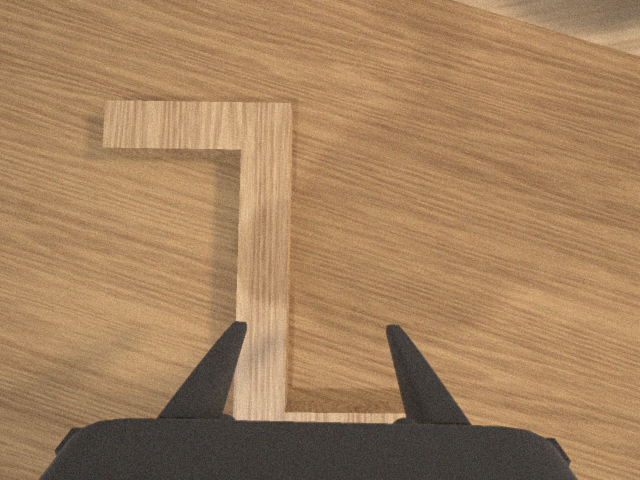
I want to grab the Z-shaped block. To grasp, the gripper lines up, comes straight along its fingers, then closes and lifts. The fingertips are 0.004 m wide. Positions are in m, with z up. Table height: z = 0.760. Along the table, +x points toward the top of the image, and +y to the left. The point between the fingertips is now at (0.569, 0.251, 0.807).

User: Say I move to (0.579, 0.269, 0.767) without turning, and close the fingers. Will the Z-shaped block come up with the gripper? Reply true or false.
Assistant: true
